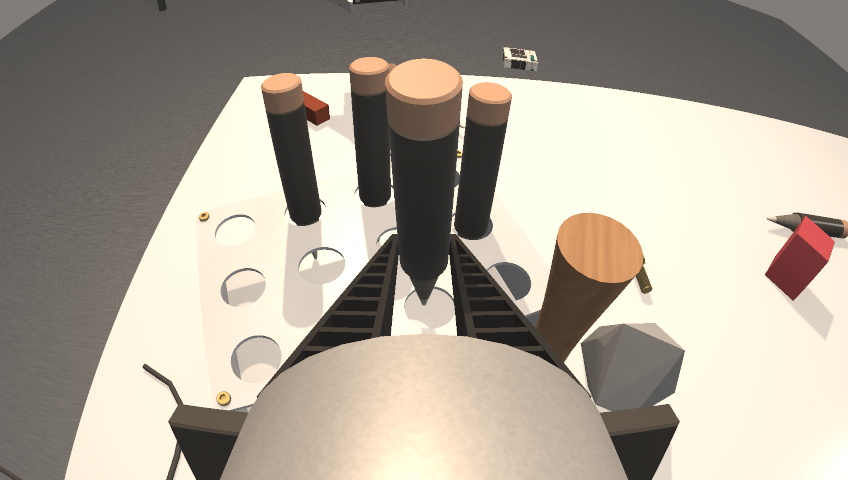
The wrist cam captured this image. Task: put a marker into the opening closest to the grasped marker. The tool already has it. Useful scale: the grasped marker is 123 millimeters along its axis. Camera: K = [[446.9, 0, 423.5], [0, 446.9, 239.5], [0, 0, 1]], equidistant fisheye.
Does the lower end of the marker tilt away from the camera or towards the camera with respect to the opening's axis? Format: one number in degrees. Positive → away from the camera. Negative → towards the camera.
+8.6
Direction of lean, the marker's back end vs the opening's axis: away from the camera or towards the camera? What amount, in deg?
towards, 8.6°
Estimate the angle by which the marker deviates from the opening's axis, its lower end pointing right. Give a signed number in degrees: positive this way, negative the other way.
+1.4
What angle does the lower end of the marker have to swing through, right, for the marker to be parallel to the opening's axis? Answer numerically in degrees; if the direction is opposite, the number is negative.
-1.4
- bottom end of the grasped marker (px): (423,303)
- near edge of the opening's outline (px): (428,328)
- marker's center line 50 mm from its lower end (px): (423,245)
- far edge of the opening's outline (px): (431,285)
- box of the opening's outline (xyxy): [404, 285, 455, 328]
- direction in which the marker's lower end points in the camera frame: [0.00, 0.55, 0.83]
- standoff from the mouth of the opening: 2.1 mm
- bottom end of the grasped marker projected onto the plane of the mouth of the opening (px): (423,306)
